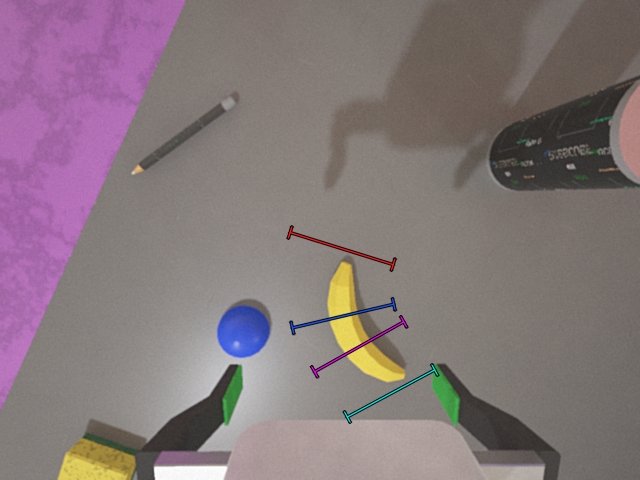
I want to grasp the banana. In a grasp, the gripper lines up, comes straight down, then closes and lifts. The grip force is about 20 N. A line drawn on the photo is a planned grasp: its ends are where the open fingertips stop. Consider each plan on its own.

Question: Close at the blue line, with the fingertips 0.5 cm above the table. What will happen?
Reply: It's held firmly, and lifts cleanly.

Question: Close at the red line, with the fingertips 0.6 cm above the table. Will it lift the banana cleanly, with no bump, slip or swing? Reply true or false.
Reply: false

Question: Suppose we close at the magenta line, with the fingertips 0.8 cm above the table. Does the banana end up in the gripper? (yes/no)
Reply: yes
